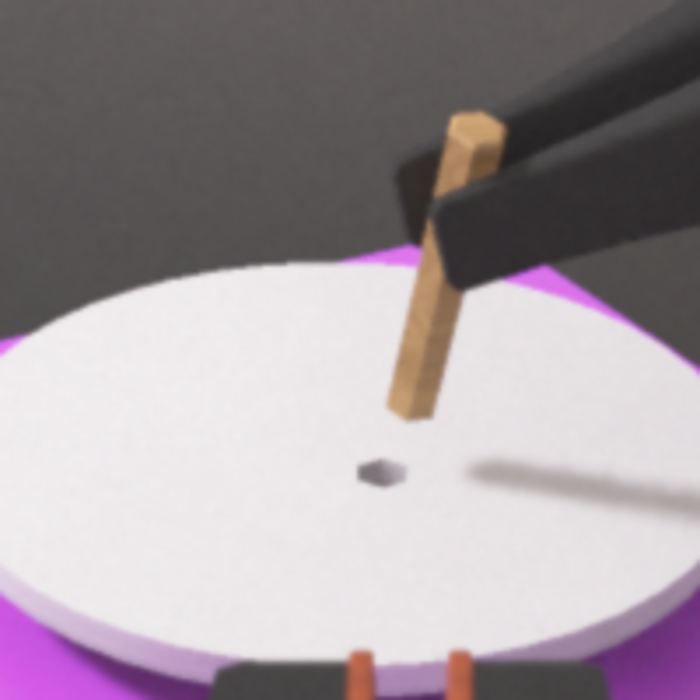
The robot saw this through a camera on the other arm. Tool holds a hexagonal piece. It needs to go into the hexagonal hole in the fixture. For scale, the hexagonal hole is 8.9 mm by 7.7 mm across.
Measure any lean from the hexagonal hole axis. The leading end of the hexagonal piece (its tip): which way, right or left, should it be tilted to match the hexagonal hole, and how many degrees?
Right, 9°
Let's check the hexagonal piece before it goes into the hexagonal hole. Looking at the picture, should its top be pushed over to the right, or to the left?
Left
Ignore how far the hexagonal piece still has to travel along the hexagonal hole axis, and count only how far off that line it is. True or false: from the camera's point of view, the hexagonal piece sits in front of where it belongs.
False
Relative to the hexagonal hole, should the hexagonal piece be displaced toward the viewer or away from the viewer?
Toward the viewer
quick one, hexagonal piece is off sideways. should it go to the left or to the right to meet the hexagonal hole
to the left
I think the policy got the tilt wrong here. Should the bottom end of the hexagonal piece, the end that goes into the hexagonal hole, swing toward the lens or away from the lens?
toward
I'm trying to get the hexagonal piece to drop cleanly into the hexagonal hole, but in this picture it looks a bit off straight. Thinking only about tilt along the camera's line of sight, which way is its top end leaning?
Toward the camera
